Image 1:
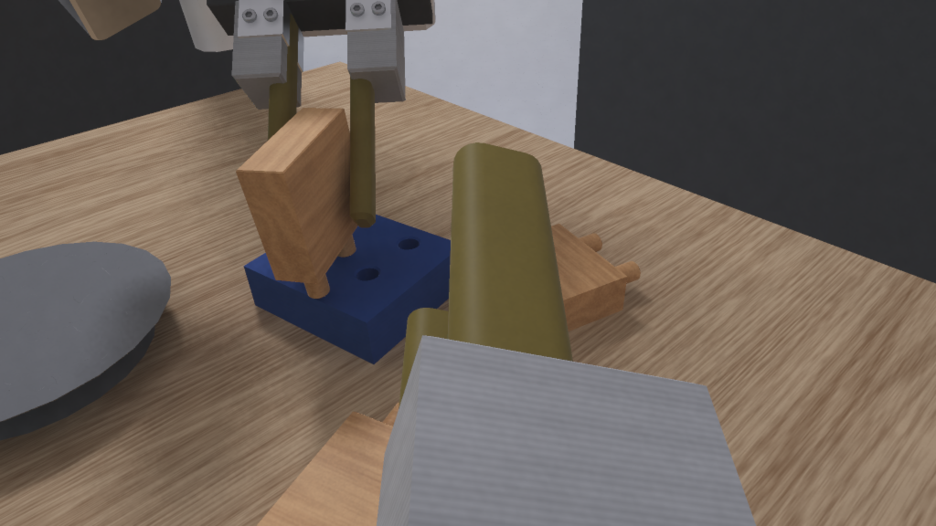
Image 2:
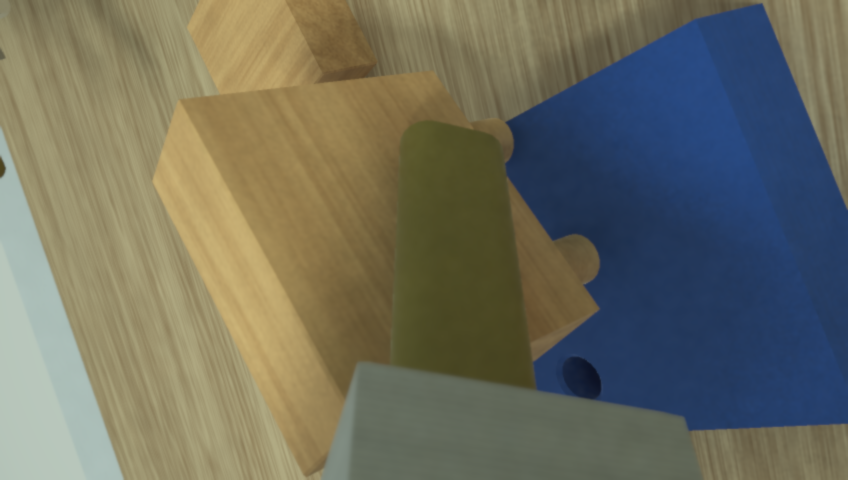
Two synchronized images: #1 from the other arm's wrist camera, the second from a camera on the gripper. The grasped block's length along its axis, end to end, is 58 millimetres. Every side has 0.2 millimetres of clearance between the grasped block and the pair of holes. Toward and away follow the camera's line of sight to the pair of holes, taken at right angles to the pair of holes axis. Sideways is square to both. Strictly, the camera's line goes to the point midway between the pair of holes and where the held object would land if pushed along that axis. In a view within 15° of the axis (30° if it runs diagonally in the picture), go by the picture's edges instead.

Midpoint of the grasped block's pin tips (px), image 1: (333, 271)
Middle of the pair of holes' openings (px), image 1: (388, 257)
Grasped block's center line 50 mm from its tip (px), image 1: (299, 158)
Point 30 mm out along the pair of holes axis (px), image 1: (380, 192)
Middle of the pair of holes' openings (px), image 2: (552, 316)
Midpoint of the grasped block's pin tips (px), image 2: (538, 197)
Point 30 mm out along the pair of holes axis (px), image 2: (437, 384)
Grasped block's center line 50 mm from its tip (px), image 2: (294, 270)
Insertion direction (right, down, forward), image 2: [0.72, -0.30, 0.62]
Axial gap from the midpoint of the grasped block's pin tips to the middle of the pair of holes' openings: 2.2 mm
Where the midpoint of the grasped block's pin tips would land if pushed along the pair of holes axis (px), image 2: (546, 194)
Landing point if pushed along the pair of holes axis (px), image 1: (334, 275)

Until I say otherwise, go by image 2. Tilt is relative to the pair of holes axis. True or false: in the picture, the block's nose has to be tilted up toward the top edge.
True

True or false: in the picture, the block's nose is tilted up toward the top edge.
False

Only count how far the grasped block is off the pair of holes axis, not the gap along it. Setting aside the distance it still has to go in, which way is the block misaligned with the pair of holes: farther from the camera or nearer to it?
Nearer

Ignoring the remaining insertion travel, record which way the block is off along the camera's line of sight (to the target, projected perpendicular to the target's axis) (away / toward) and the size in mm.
Toward, 12.6 mm

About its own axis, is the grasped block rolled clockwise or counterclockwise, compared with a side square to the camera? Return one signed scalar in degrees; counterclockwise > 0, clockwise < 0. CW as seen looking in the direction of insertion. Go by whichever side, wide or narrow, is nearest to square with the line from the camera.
24

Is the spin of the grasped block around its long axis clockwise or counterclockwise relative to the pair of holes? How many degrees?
Counterclockwise, 20 degrees

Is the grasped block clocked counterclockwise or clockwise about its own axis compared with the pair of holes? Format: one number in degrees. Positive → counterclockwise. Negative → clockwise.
20

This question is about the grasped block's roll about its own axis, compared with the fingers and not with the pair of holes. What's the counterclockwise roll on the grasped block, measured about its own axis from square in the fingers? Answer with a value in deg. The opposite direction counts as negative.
-15

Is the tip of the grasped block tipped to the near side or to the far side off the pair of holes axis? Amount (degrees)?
Far side, 2 degrees
